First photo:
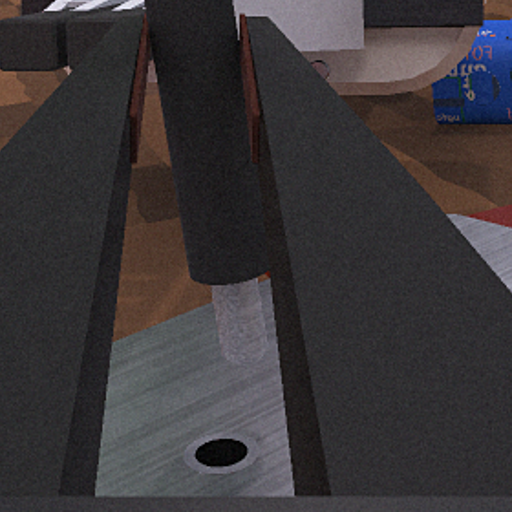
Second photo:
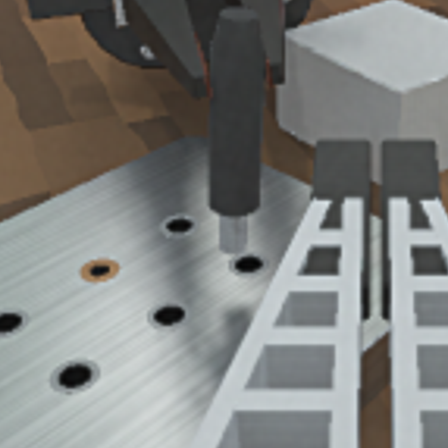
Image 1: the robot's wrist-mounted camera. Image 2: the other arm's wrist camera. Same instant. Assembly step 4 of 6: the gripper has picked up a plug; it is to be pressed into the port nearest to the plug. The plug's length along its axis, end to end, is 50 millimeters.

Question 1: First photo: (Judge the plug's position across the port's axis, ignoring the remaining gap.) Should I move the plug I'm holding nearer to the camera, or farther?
I should move it nearer.
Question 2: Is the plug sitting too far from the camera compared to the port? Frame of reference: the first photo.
Yes
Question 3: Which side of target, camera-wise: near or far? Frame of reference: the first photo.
Far.
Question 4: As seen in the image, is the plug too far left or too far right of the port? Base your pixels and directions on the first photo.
Too far right
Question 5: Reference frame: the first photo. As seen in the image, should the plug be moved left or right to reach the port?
Left
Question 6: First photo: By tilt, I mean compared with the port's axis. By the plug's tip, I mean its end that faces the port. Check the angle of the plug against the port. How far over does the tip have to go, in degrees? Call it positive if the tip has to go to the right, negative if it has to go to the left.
-3°
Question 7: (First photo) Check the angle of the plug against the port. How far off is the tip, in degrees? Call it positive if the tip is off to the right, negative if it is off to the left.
+3°
